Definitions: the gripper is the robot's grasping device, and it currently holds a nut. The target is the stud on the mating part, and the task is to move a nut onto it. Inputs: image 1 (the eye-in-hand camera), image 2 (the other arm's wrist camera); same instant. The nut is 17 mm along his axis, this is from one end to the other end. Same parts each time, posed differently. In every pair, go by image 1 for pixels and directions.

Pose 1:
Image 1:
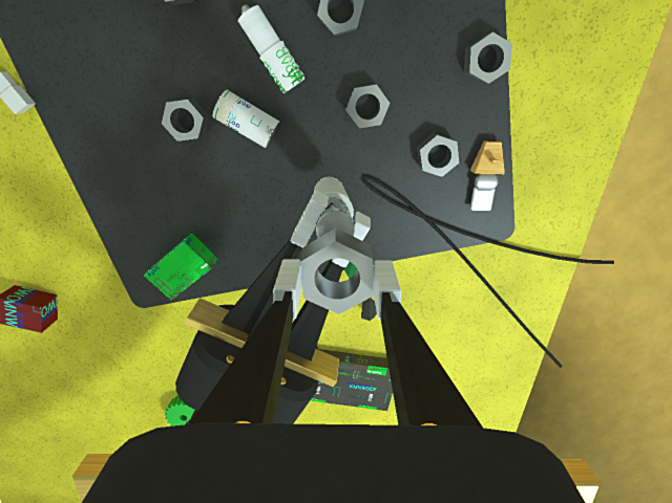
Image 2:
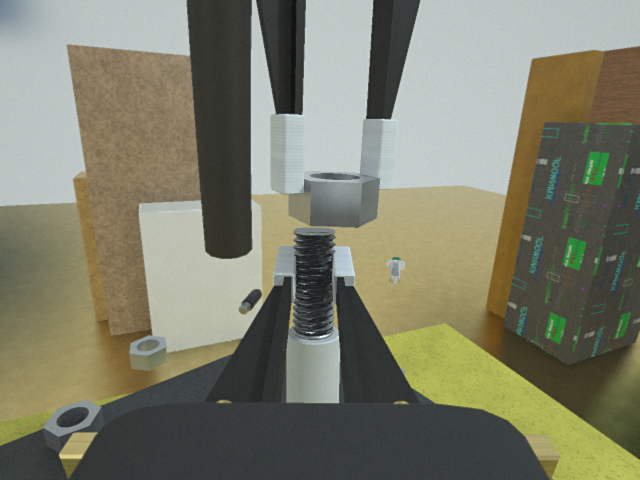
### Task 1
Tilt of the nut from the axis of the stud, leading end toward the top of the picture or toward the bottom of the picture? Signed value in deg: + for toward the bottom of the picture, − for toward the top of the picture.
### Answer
-8
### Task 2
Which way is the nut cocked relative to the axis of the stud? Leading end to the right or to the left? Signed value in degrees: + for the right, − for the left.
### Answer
3
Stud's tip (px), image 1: (335, 230)
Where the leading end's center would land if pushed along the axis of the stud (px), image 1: (336, 259)

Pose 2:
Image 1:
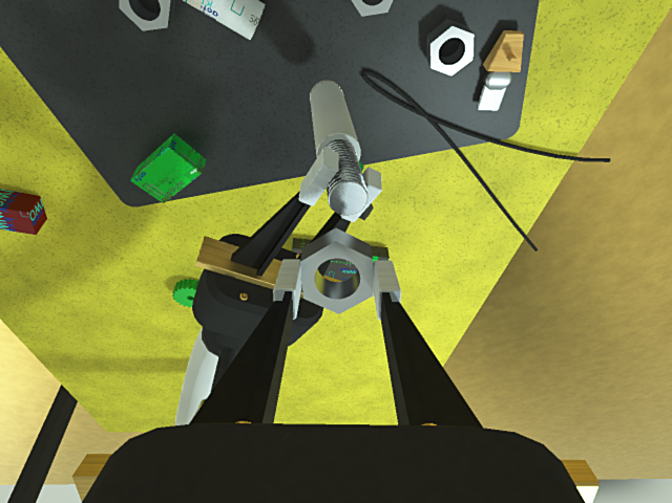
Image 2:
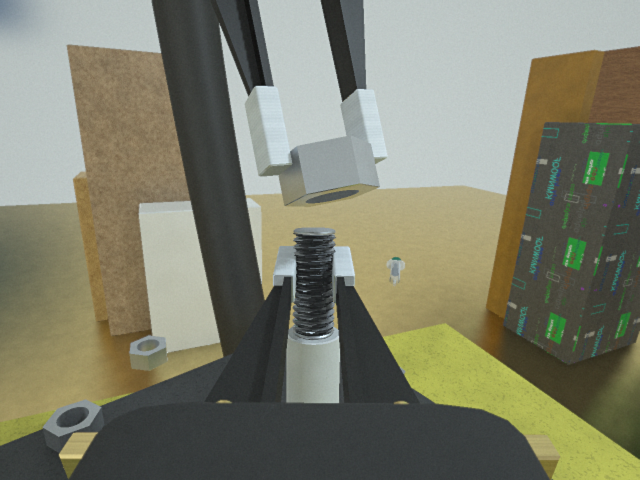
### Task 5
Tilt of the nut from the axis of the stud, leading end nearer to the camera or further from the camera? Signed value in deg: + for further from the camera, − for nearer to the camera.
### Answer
16
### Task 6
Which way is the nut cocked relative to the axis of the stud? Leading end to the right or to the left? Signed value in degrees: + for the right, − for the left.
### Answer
3
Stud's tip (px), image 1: (348, 199)
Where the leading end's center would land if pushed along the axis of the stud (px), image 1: (334, 243)

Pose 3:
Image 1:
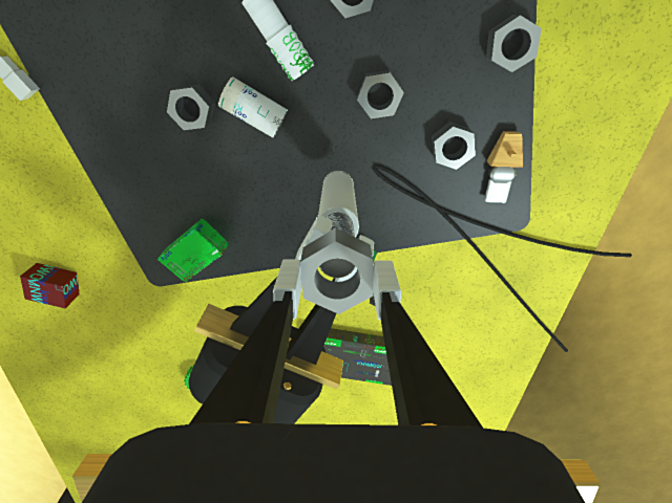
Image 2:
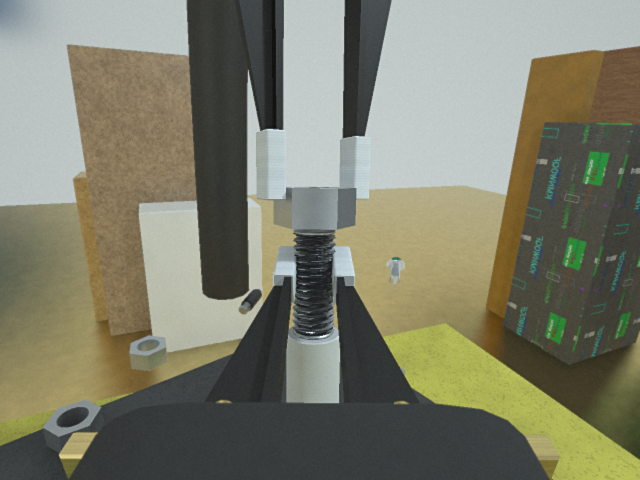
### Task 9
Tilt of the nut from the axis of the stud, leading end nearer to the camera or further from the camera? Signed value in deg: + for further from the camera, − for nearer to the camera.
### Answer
0
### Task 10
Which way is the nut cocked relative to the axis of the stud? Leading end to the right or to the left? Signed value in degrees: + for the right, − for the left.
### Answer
0
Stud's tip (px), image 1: (337, 261)
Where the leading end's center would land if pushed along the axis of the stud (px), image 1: (337, 261)

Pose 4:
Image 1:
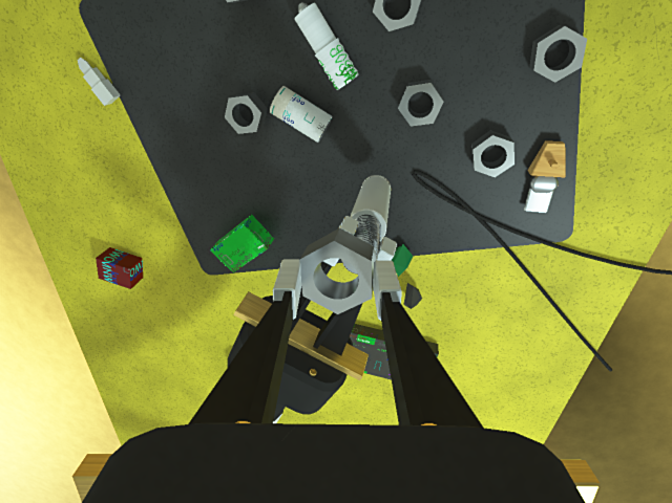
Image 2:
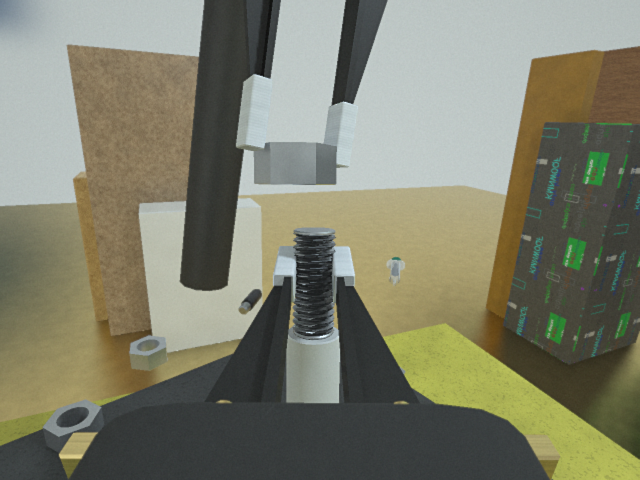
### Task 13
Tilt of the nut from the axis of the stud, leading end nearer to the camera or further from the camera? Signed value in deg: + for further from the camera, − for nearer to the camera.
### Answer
0
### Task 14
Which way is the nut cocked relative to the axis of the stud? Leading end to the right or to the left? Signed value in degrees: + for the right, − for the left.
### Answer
0
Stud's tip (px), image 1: (359, 259)
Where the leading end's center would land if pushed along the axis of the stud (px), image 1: (346, 247)

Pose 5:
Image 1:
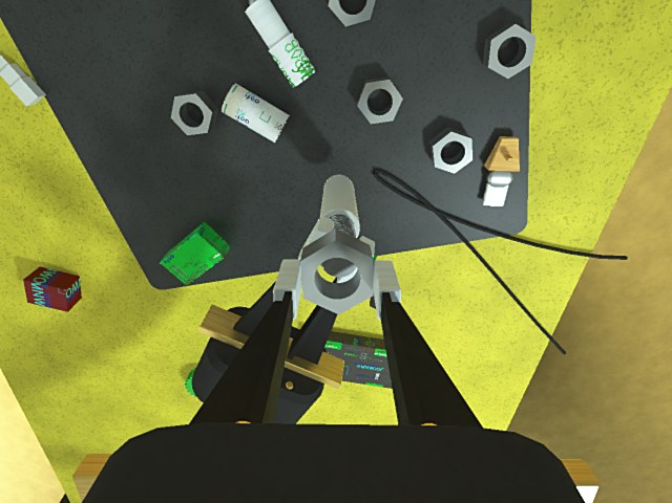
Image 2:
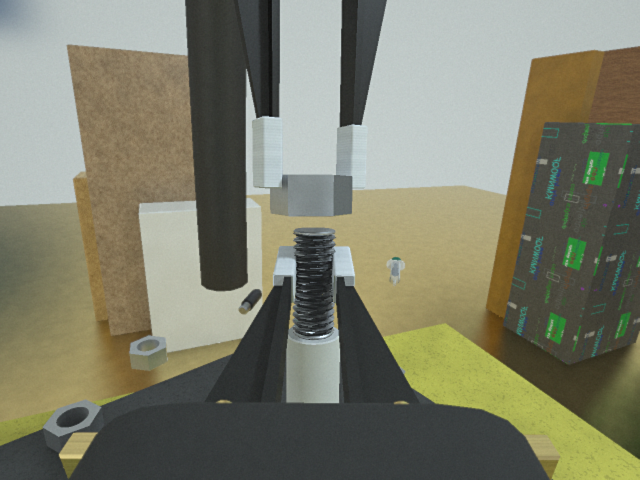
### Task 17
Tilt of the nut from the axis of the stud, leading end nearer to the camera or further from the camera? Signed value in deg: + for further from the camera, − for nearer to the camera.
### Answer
1
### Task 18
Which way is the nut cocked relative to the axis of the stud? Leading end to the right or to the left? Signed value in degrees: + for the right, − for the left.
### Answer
0
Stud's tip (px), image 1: (339, 260)
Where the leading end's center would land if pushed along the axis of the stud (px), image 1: (337, 258)
